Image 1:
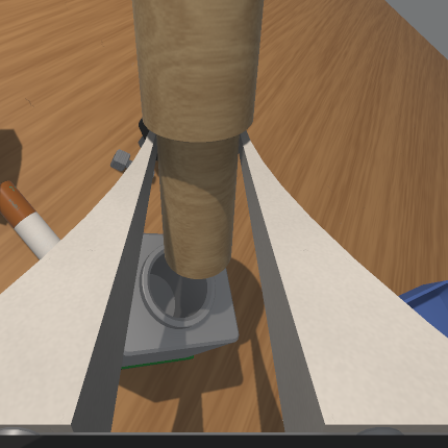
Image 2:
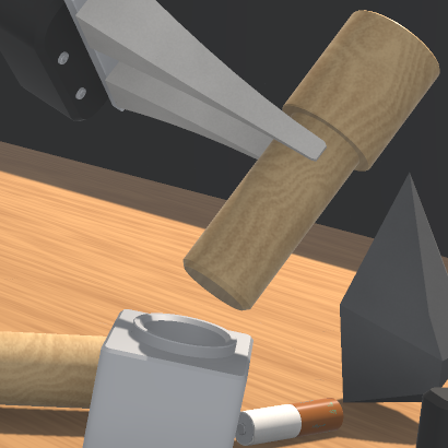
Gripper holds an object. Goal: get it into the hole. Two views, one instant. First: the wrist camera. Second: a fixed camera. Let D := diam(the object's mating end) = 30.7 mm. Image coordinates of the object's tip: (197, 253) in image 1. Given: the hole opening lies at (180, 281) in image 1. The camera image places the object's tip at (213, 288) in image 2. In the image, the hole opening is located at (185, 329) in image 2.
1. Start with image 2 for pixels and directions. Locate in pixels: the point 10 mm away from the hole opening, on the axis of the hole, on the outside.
(190, 303)

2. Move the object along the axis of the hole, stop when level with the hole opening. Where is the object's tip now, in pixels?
(204, 334)

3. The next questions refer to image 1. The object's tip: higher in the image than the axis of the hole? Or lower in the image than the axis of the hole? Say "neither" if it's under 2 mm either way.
Higher

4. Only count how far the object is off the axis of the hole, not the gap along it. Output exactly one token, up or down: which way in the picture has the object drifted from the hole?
up

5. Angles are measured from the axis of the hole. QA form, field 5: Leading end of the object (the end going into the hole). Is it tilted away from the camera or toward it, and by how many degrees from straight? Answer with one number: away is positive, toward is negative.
8°

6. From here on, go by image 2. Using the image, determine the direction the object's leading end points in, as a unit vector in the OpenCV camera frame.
[-0.60, 0.79, -0.10]

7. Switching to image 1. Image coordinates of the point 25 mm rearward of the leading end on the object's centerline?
(197, 212)

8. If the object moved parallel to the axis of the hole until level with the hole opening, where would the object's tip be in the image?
(181, 266)

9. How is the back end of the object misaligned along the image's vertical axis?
Tilted up

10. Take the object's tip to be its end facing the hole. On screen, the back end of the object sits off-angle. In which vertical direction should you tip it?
Down

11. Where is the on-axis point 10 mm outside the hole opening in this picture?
(190, 274)

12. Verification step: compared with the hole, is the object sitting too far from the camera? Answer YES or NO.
YES

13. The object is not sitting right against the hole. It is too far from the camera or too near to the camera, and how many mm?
Too far from the camera, by 4.6 mm.

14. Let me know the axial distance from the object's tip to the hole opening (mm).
17.8
